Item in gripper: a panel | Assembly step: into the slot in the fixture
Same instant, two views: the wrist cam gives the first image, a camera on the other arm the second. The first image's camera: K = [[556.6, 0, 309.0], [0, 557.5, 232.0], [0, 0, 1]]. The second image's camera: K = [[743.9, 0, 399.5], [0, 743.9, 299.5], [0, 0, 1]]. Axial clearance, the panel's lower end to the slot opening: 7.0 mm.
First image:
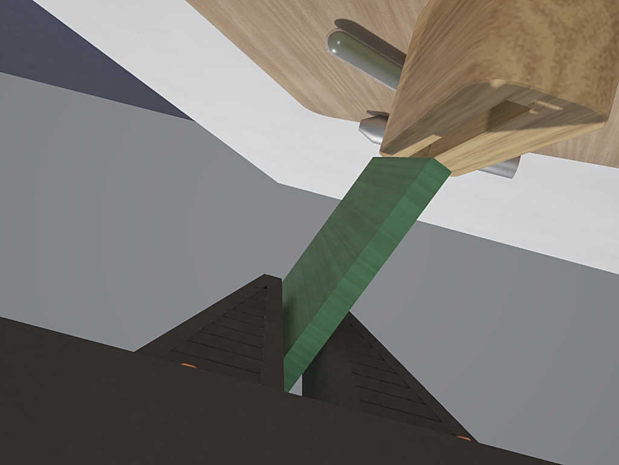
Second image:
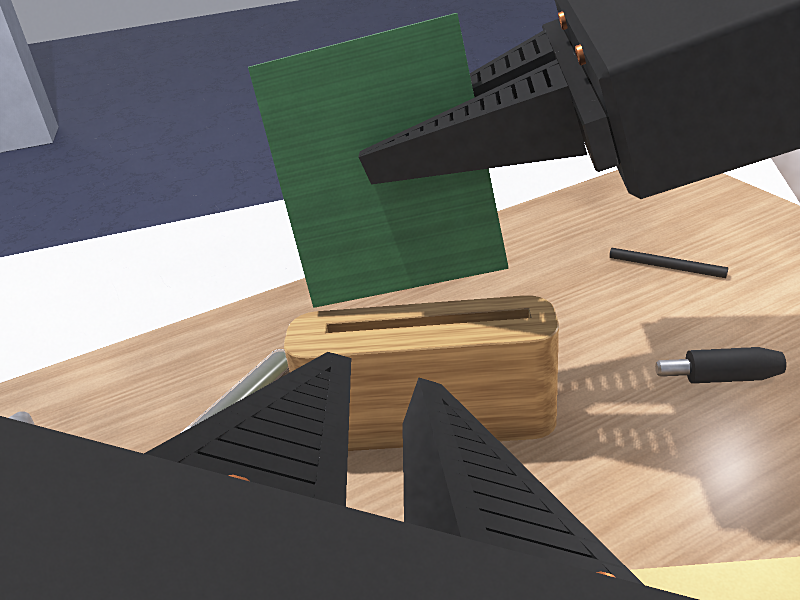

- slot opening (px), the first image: [455, 139]
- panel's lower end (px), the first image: [403, 162]
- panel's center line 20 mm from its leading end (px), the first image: [350, 233]
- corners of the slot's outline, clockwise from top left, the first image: [408, 157], [506, 100], [534, 109], [424, 162]
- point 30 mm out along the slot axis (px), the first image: [417, 272]
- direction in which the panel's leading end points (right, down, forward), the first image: [0.59, -0.81, -0.08]
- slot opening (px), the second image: [426, 320]
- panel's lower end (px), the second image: [409, 287]
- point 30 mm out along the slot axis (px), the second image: [418, 235]
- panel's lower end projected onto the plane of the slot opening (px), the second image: [411, 305]
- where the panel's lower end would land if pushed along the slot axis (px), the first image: [411, 132]
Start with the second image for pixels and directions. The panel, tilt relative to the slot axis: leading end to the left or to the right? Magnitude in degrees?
7° right
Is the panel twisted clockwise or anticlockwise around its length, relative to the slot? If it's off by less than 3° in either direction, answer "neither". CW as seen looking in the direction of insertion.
neither
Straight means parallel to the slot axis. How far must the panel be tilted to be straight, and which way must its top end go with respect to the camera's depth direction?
20 degrees, top end toward the camera
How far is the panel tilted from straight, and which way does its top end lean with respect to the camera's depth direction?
20 degrees, top end away from the camera
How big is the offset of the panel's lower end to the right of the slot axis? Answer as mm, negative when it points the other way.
-4.2
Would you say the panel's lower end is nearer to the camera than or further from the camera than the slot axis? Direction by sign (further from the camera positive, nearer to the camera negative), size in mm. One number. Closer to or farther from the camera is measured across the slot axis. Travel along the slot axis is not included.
8.9
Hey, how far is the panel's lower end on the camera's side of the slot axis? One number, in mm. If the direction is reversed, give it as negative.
-8.9
